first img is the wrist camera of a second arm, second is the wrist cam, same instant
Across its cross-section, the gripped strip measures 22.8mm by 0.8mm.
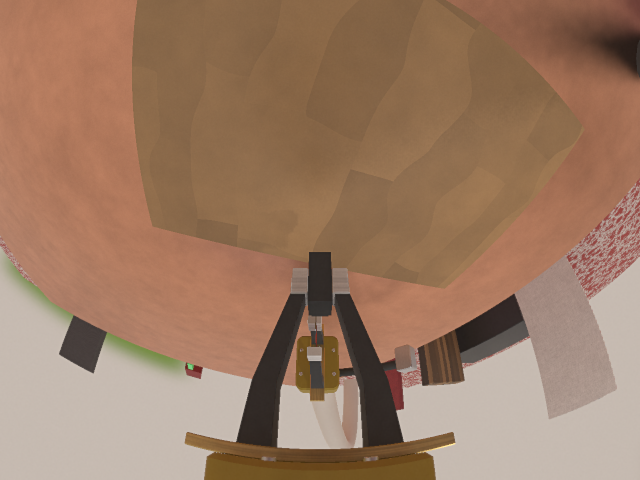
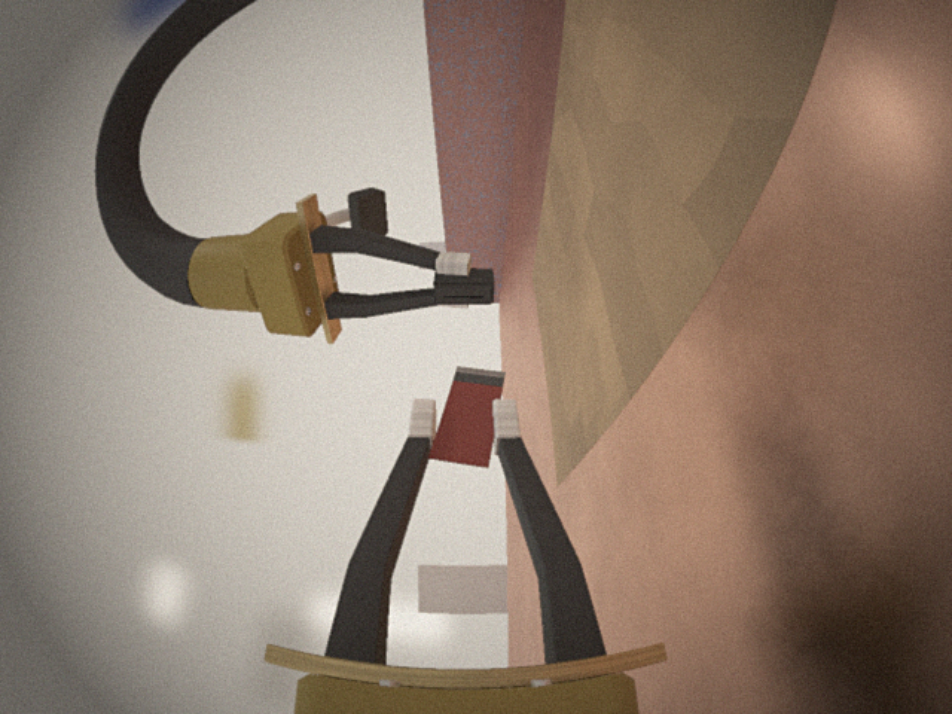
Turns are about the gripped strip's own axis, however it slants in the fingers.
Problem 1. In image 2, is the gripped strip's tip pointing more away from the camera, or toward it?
away
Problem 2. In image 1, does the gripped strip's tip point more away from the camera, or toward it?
toward
